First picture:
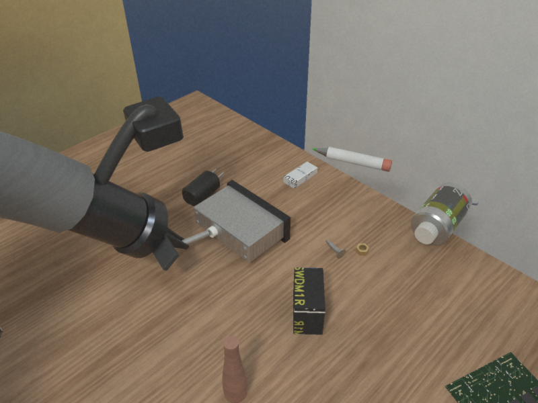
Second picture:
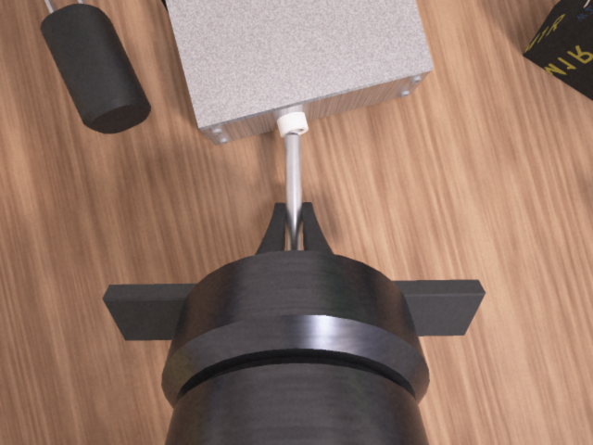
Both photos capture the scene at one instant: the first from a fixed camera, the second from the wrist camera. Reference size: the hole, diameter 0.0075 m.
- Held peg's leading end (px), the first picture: [209, 232]
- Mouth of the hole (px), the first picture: [210, 233]
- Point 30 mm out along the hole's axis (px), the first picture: [189, 247]
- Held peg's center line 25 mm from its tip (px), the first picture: [188, 240]
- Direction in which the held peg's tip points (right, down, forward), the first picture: [0.85, -0.35, 0.39]
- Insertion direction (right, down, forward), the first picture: [0.70, -0.48, 0.53]
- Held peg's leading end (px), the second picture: [292, 134]
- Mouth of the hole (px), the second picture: [294, 132]
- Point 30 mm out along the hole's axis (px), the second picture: [313, 202]
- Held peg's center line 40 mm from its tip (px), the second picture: [294, 231]
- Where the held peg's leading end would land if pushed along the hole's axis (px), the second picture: [292, 132]
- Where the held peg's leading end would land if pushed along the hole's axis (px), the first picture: [209, 232]

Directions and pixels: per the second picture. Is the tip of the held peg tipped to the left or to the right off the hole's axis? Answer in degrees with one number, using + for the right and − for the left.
14.0

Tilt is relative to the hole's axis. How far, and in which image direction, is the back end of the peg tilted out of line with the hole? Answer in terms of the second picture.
14.0° to the left

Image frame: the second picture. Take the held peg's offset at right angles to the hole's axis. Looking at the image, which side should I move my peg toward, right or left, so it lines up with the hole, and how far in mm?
Right, 0.9 mm

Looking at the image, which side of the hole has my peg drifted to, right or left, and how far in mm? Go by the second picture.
Left, 0.9 mm
